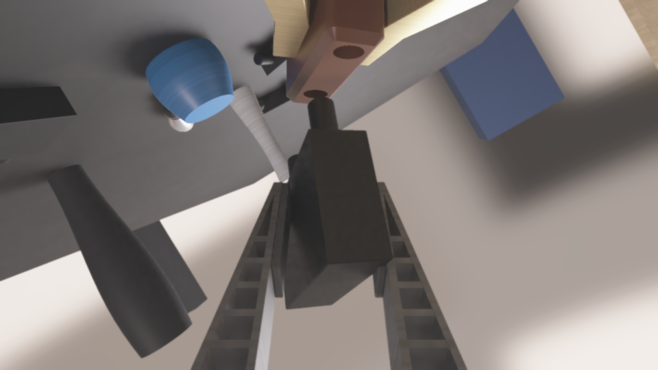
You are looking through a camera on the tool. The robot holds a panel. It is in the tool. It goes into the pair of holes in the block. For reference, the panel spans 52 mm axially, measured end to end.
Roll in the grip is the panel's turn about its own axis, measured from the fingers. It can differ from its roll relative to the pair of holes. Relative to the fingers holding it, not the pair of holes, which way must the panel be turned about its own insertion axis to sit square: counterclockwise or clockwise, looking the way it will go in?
Counterclockwise
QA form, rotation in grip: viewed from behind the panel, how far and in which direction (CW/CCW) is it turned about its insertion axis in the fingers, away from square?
15° CW
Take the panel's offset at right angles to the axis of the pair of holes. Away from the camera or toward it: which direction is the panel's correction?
Toward the camera.
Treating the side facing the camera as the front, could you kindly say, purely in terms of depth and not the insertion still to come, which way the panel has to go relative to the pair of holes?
Toward the front
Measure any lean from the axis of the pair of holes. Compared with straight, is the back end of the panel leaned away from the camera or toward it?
Toward the camera
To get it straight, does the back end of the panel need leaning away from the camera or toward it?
Away from the camera
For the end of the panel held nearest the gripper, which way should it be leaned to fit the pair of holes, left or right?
left
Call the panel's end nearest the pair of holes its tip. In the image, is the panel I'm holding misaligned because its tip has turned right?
No
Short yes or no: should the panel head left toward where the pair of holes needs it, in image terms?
No
